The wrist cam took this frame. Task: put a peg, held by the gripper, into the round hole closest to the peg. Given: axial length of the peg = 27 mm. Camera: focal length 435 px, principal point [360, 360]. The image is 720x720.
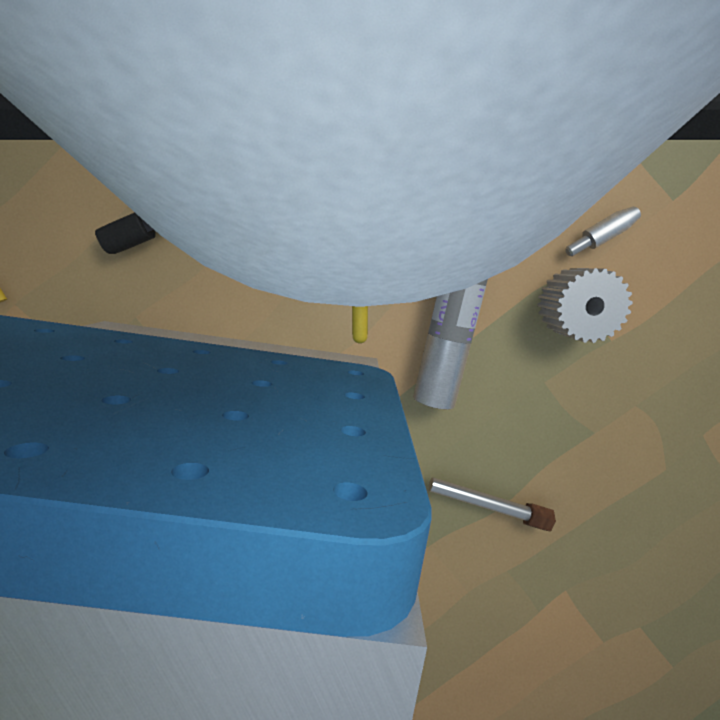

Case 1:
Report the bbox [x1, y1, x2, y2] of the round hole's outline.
[347, 370, 364, 375]

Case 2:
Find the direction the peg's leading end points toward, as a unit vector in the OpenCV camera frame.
[0.00, 0.98, 0.19]

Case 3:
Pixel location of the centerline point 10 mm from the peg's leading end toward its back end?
[359, 309]

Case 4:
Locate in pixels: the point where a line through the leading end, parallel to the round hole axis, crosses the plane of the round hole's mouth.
[355, 372]

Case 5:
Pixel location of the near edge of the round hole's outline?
[355, 374]

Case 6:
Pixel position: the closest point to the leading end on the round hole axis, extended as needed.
[359, 343]

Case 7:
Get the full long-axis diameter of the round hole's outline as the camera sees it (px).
17 px

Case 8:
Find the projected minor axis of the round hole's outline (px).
4 px

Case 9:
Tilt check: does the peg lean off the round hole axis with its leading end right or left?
Right

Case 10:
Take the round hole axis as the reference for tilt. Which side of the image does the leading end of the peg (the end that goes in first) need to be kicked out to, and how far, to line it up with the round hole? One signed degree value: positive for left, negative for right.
8°

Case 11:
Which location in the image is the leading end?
[359, 343]

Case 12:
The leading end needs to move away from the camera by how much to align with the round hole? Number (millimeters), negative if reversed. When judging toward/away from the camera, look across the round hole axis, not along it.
0.0

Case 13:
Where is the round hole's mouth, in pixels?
[355, 372]

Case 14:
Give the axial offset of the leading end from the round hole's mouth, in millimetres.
9.1 mm

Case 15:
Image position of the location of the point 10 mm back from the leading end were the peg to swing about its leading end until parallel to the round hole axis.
[364, 309]
